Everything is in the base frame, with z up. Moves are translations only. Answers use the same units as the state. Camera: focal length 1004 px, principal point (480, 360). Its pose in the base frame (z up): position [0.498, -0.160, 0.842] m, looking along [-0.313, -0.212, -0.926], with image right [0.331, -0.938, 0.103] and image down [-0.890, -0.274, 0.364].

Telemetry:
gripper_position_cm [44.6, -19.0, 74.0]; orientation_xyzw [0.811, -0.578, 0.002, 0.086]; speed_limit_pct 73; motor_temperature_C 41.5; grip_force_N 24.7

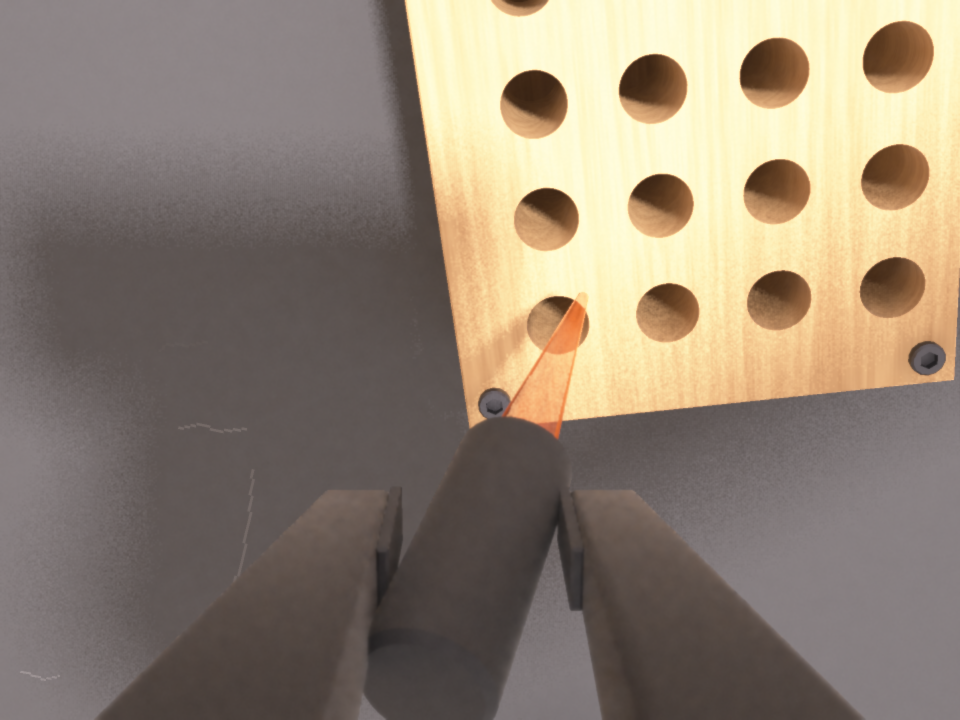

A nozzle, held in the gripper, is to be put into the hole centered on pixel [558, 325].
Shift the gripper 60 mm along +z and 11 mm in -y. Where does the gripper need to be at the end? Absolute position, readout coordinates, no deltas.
[44.6, -20.1, 80.0]
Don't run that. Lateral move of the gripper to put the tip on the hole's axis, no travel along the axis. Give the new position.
[43.3, -19.2, 73.9]
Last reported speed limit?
73%
